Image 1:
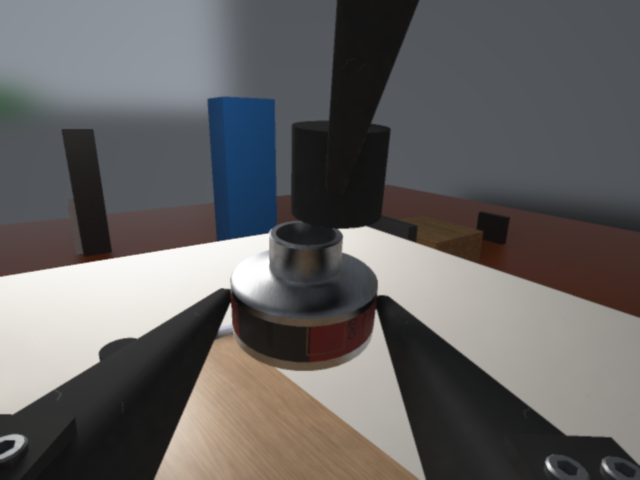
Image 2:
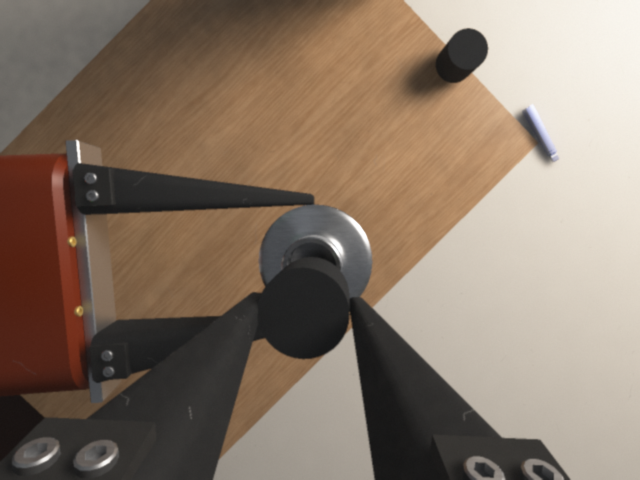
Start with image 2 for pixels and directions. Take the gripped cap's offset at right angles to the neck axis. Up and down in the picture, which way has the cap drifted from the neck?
Down

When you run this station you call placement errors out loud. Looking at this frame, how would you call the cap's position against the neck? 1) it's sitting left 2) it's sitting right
2

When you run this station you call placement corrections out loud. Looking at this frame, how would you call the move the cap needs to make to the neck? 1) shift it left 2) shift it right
1

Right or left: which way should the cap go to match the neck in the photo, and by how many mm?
Left, 0.7 mm
